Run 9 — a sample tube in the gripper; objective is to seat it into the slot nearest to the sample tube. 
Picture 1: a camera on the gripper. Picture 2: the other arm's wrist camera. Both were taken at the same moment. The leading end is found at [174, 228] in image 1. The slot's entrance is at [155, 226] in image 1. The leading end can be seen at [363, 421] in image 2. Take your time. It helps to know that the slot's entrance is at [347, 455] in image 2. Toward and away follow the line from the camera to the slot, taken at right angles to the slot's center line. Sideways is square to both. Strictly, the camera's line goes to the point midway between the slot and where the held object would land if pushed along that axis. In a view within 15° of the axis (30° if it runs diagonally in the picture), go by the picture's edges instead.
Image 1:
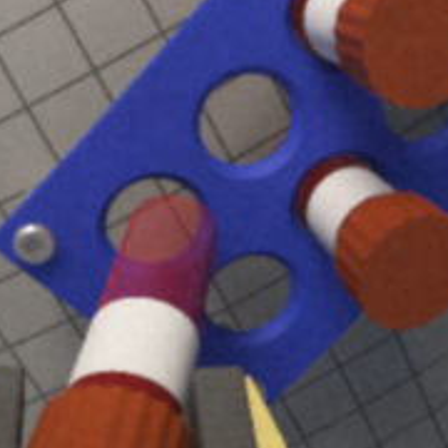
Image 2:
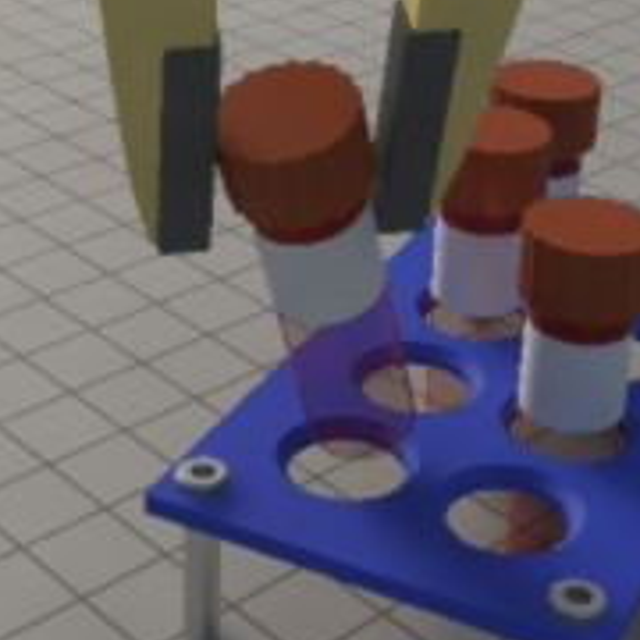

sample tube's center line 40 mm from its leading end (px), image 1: [123, 409]
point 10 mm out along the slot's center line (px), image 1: [163, 250]
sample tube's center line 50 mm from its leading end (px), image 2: [292, 141]
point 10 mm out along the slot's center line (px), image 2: [350, 391]
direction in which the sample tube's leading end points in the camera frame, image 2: [0.18, 0.75, 0.64]
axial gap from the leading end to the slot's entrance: 4.2 mm
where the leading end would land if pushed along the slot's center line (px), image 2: [362, 448]
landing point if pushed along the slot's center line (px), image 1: [170, 219]
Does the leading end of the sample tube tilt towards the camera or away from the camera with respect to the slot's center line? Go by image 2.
away
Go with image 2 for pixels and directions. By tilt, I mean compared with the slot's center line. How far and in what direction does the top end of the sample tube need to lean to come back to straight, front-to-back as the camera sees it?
17° away from the camera
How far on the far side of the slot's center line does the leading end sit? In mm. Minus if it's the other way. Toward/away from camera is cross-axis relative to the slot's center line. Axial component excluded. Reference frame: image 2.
2.0
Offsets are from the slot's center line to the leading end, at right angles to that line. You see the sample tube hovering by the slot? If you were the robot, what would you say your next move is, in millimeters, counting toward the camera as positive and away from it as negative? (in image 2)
+2.0 mm
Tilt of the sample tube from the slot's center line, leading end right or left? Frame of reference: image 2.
right
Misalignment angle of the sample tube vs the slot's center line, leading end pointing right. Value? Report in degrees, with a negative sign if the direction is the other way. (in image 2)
11
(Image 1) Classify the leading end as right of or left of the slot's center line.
right
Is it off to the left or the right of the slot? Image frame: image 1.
right
